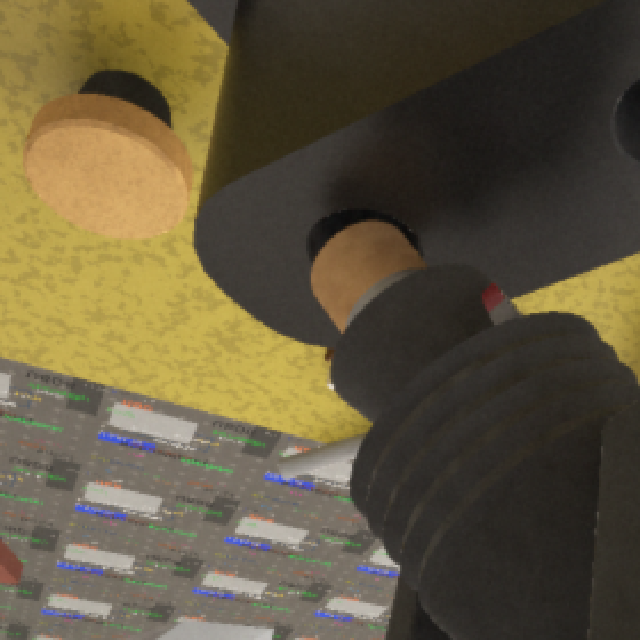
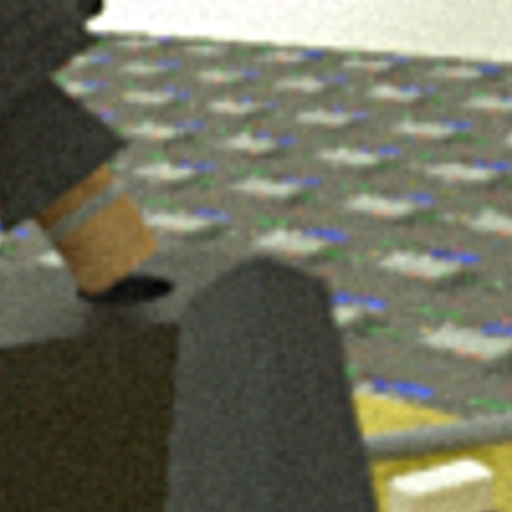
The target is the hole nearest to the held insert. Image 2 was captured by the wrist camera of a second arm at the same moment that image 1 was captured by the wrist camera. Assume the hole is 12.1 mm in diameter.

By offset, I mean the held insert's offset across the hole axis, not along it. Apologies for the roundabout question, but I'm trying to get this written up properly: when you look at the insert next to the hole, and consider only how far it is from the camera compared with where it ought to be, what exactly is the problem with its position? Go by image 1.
It's too close to the camera
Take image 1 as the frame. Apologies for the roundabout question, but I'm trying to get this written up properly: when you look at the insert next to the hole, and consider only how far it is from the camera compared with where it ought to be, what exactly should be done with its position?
Move it farther from the camera
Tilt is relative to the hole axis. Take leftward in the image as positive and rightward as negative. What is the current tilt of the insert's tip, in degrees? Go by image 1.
33°
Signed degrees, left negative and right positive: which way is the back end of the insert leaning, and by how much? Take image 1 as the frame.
+33°
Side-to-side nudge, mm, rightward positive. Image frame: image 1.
0.8 mm
